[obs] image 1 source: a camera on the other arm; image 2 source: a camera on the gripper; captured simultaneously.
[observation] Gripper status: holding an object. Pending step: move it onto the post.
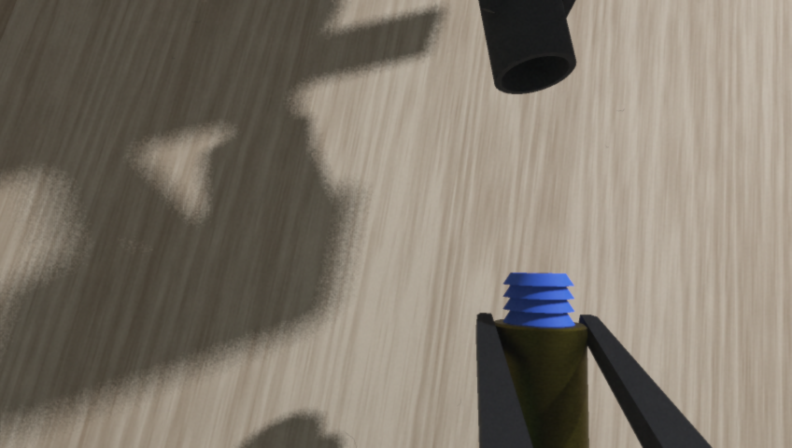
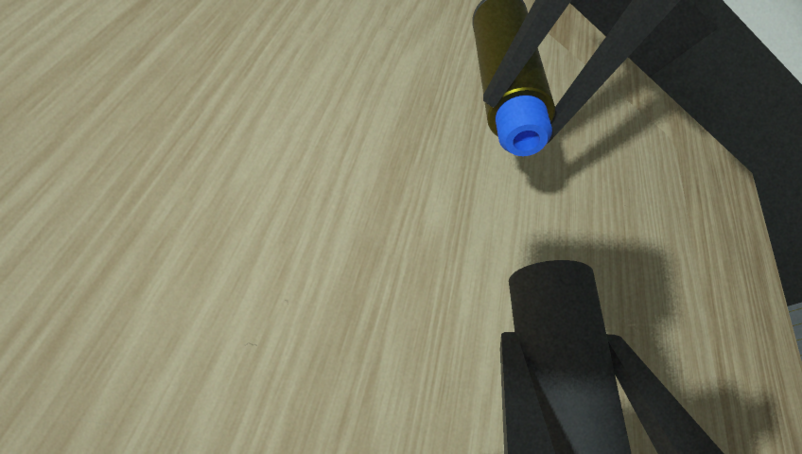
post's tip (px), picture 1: (537, 273)
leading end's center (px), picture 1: (534, 74)
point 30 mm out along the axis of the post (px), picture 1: (536, 157)
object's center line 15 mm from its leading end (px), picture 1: (524, 26)
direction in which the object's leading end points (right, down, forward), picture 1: [0.13, 0.97, -0.22]
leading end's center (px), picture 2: (550, 276)
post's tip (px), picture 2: (526, 140)
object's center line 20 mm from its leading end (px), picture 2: (562, 351)
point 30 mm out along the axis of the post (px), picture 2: (541, 208)
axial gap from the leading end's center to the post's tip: 53.1 mm
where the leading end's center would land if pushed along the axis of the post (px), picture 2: (522, 143)
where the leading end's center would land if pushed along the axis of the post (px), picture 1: (536, 273)
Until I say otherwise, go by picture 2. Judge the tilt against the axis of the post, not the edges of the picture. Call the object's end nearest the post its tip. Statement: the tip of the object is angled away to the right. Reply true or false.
true
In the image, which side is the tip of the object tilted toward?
Right
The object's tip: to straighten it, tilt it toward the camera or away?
Away, by 11.3°.
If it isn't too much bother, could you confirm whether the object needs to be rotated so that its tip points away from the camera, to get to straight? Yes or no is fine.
Yes
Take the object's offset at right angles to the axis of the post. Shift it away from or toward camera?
Toward
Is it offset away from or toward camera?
Away
